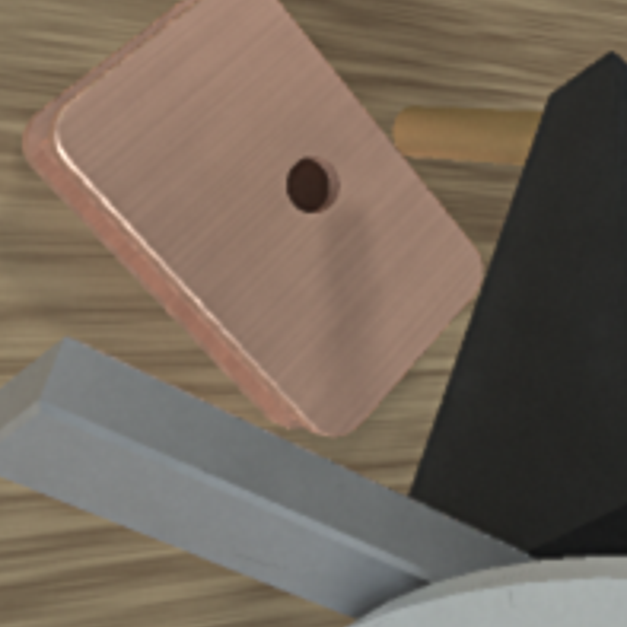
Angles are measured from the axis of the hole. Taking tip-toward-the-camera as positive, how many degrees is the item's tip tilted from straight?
11.1 degrees

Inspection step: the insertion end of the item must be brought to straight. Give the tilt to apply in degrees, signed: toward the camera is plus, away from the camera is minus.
-11.1°

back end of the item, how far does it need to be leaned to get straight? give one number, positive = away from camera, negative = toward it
-11.1°

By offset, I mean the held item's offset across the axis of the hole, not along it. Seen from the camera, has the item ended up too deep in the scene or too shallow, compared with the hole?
Too deep

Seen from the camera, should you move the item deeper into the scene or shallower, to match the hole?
Shallower

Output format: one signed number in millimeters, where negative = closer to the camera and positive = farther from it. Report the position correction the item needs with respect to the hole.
-10

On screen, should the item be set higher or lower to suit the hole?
lower

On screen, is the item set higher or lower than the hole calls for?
higher

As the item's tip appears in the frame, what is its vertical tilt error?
Tip tilted up

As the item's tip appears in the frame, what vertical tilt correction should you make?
Tip tilted down
